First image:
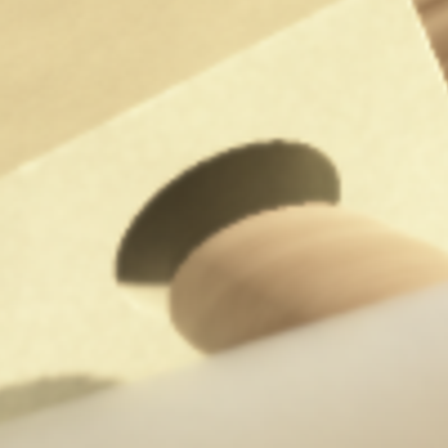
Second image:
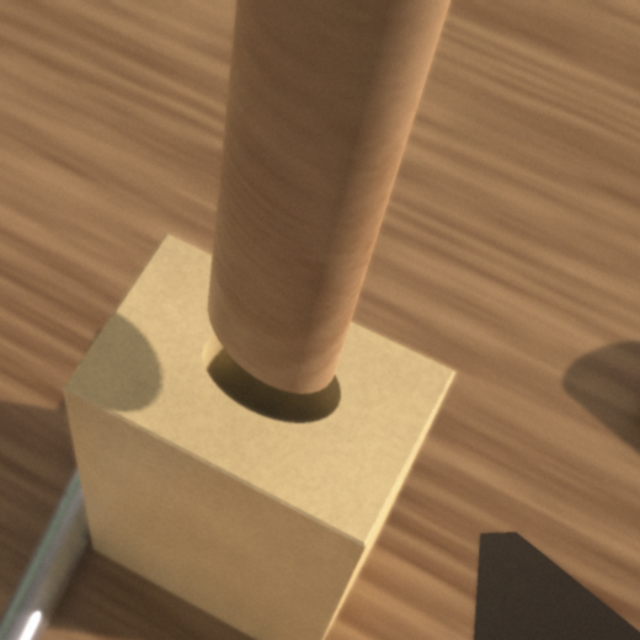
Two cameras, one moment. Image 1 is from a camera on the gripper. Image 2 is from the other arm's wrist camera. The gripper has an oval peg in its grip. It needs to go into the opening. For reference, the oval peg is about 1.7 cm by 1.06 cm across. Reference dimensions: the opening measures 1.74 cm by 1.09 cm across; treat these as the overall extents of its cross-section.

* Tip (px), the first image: (291, 284)
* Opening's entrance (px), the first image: (229, 228)
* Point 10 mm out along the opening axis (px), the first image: (280, 261)
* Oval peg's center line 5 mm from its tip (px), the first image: (318, 299)
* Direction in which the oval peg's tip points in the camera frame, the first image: [-0.53, -0.11, 0.84]
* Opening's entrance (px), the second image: (271, 373)
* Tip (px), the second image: (271, 333)
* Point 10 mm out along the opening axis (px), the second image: (277, 333)
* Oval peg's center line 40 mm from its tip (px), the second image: (318, 88)
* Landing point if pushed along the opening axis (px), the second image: (263, 379)
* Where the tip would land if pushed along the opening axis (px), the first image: (231, 245)
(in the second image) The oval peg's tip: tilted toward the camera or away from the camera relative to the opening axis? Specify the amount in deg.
Toward, 1°
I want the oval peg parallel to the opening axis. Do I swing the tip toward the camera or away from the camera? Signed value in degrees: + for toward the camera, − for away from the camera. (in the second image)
-1
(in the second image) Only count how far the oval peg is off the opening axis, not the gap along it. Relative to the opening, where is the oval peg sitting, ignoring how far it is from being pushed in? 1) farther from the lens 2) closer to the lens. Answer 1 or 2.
2
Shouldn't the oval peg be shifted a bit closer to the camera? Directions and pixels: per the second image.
No
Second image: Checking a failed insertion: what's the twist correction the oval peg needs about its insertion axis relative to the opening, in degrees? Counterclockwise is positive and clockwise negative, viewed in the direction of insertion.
19°
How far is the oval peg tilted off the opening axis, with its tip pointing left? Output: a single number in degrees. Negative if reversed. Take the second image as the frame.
1
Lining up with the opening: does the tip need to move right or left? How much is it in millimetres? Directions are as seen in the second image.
Right, 0.7 mm
